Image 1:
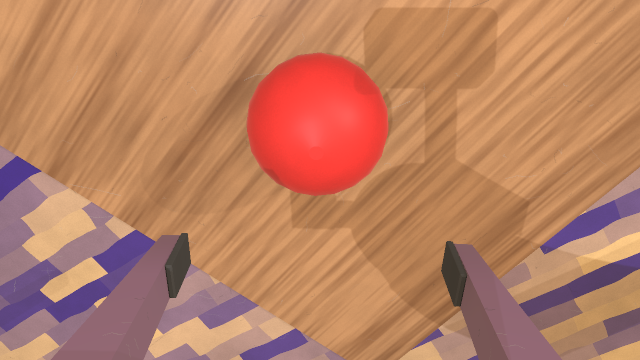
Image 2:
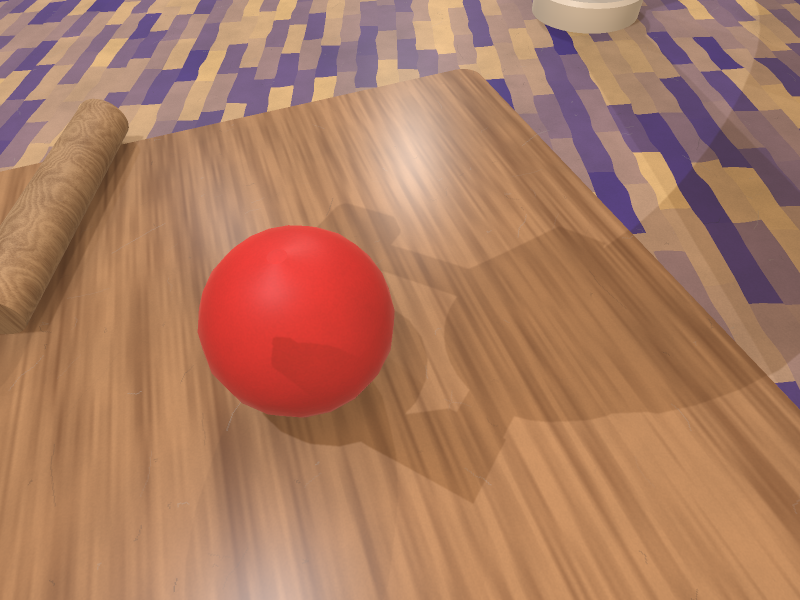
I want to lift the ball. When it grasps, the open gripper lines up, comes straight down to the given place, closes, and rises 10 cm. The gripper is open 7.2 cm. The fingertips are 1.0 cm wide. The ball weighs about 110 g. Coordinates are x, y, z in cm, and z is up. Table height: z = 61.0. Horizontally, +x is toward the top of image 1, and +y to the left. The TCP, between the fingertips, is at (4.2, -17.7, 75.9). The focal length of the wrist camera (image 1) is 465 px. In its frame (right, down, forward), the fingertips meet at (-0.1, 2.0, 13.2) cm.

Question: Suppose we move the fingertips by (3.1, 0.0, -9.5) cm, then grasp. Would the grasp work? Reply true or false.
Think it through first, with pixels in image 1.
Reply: Open fingertips: (238, 63) and (402, 69)
Their height above the table: 5.4 cm
Way in: clear.
The fingers overlap it by 0.2 cm from their tips.
They only catch its edge, so the first finger pushes it aside.
Answer: false
